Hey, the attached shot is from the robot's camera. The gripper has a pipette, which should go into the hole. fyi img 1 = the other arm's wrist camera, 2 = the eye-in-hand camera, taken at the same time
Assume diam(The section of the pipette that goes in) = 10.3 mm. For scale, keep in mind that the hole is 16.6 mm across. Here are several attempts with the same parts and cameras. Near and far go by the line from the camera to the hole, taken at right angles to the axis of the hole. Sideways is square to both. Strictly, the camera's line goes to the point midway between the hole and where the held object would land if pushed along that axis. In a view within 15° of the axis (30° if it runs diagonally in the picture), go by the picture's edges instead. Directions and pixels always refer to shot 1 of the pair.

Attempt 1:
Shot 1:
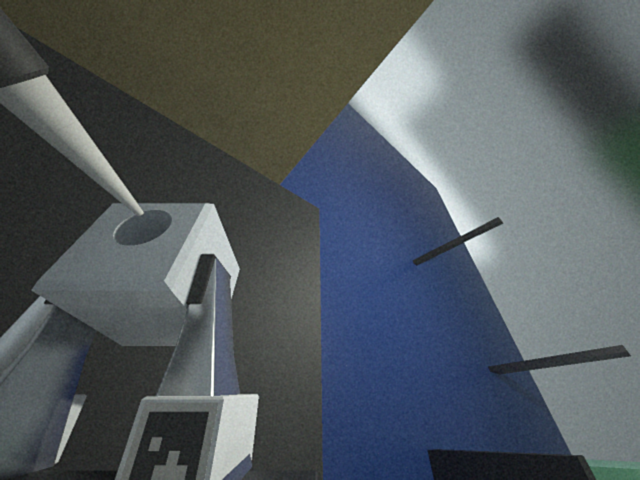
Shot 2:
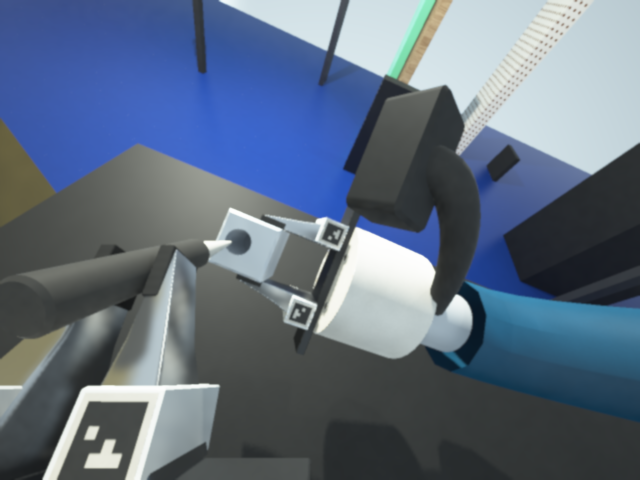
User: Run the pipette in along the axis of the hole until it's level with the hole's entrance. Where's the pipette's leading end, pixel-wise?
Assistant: (143, 218)
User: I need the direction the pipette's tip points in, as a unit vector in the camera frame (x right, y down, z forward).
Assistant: [0.16, 0.67, 0.73]
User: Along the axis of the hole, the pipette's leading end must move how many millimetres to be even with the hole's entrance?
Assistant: 1.9 mm

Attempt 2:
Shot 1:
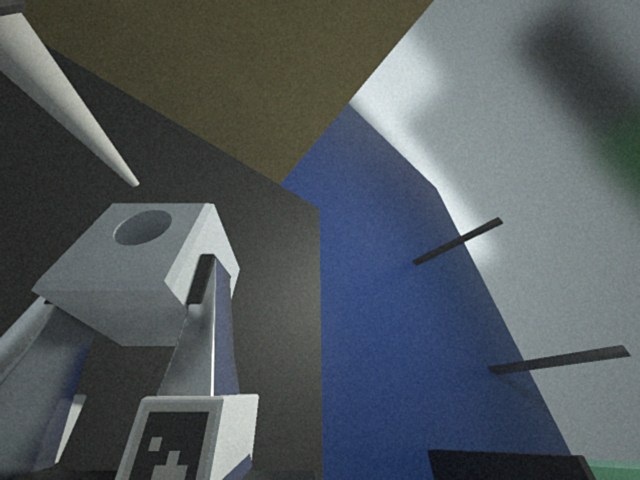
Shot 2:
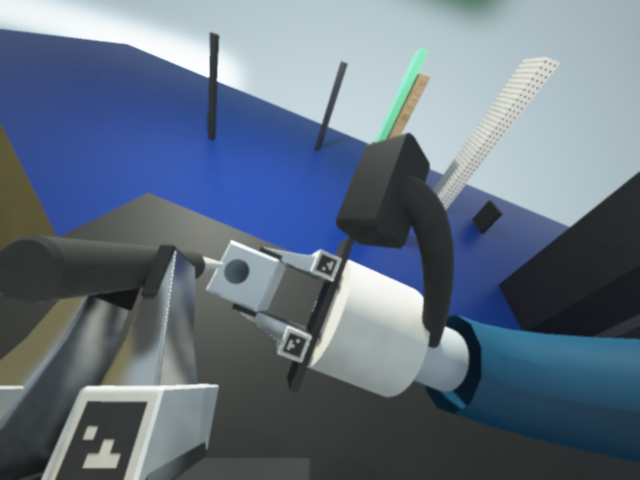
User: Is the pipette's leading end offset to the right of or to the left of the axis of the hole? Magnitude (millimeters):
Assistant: right, 4.6 mm
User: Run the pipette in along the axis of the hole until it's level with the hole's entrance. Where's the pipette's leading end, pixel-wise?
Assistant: (154, 213)
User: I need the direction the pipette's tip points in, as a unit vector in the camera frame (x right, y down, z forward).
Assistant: [0.15, 0.63, 0.76]
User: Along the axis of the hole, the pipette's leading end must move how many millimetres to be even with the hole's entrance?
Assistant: 11.4 mm

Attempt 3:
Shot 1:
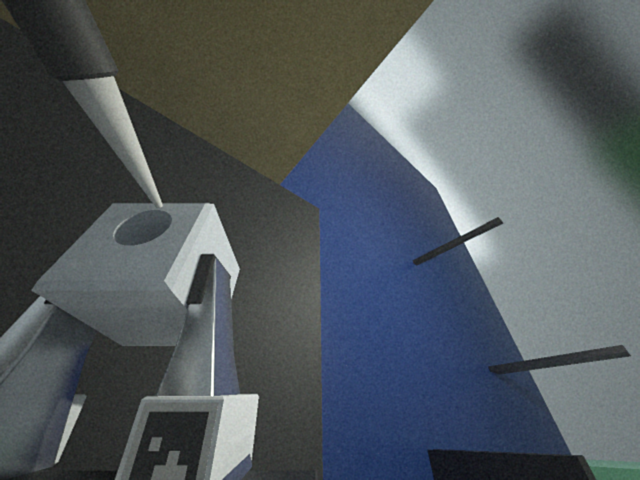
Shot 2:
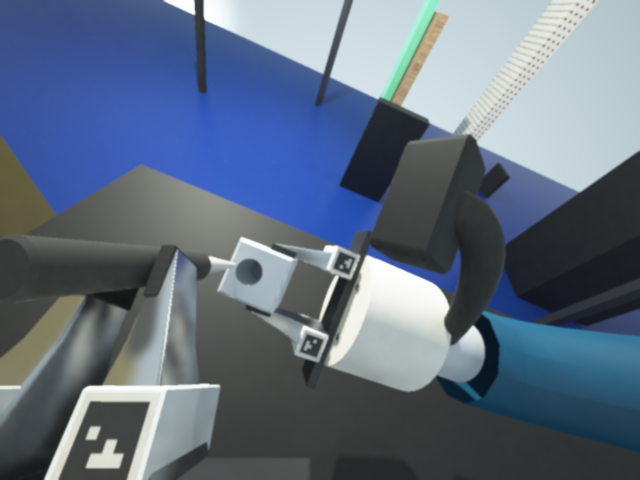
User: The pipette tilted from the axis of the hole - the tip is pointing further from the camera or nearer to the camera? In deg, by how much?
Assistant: nearer, 6.3°
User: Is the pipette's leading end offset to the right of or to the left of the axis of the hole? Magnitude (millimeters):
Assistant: right, 7.1 mm
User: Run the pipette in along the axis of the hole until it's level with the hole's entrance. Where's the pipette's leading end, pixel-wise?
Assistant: (159, 207)
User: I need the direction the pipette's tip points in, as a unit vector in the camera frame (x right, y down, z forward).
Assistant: [0.04, 0.76, 0.65]
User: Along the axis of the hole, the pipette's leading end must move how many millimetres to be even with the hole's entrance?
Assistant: 0.3 mm

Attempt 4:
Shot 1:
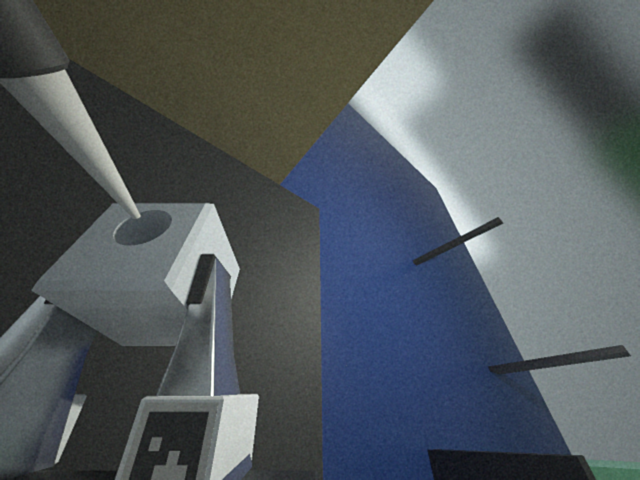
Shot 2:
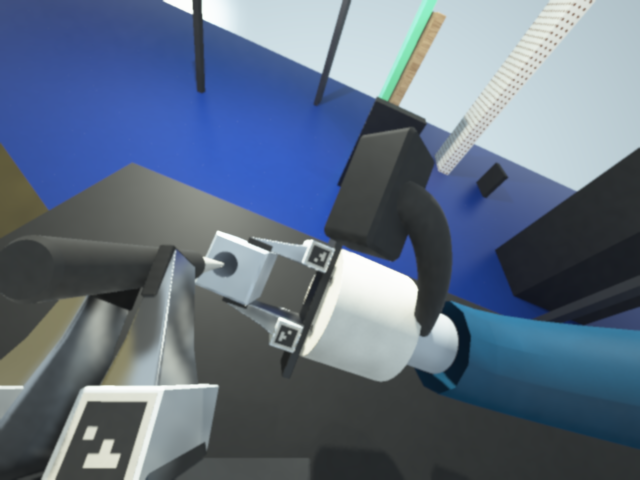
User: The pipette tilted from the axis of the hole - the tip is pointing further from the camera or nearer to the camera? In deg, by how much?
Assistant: 0.0°
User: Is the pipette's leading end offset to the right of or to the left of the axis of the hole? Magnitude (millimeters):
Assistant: 0.0 mm
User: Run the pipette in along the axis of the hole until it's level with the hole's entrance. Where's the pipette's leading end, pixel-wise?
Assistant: (143, 226)
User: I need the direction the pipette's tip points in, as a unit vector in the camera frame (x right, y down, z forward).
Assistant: [0.00, 0.69, 0.73]
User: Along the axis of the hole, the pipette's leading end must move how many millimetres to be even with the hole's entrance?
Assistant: 4.0 mm

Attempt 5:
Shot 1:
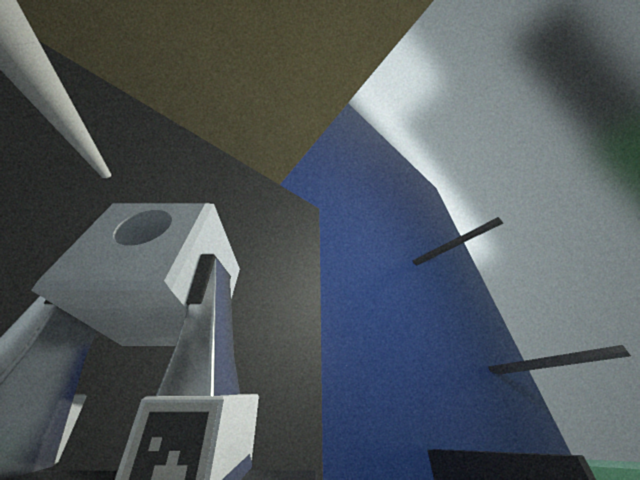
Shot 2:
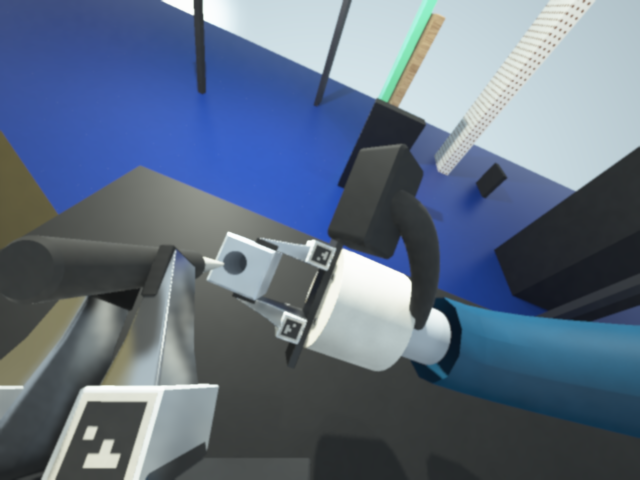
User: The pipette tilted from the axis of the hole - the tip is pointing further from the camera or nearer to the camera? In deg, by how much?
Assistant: 0.0°
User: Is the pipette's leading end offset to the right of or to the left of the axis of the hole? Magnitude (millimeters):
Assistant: 0.0 mm
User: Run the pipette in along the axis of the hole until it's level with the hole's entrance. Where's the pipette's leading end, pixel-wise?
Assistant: (141, 223)
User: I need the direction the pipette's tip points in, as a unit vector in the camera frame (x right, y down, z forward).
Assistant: [0.00, 0.69, 0.73]
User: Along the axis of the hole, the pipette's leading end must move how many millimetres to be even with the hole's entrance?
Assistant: 17.0 mm

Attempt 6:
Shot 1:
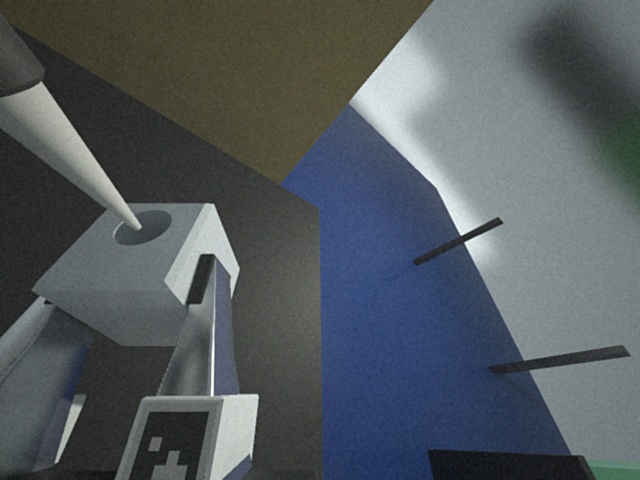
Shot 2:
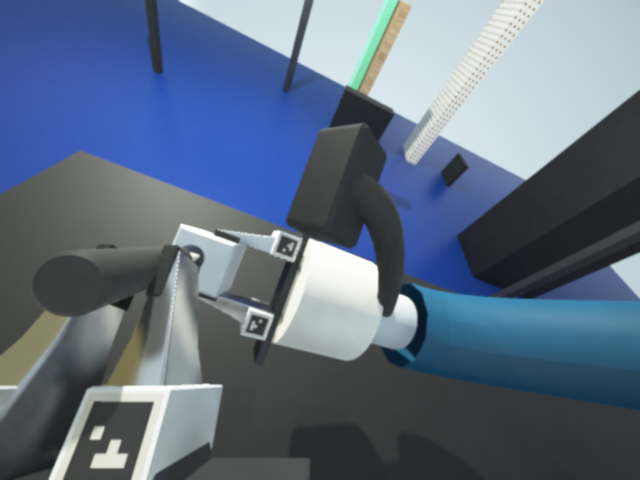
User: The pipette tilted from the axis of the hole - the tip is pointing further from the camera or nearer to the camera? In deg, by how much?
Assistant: further, 5.0°
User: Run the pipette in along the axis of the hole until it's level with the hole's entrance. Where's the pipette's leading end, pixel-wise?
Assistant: (144, 237)
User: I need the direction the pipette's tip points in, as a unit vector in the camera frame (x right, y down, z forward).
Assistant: [0.00, 0.59, 0.81]
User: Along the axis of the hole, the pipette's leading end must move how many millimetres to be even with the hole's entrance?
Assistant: 4.1 mm
